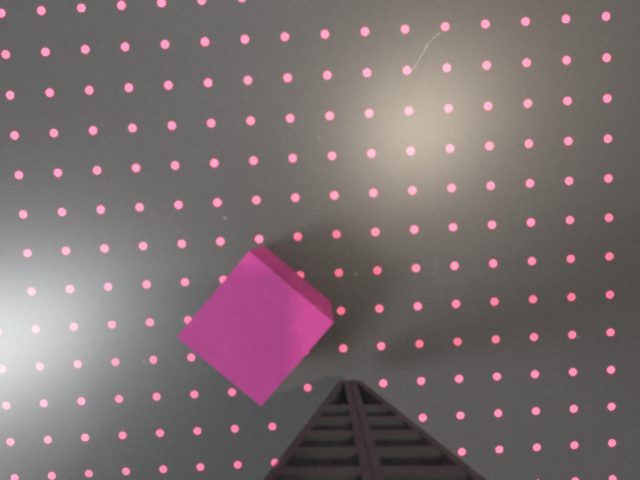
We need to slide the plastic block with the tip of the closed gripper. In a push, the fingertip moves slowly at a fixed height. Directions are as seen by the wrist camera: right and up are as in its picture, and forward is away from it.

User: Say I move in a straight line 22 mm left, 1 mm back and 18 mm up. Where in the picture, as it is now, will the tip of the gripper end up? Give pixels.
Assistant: (287, 339)

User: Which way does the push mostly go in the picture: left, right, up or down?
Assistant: left

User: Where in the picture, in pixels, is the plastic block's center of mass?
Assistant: (262, 317)

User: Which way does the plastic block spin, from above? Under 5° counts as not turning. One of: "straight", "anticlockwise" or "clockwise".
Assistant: straight
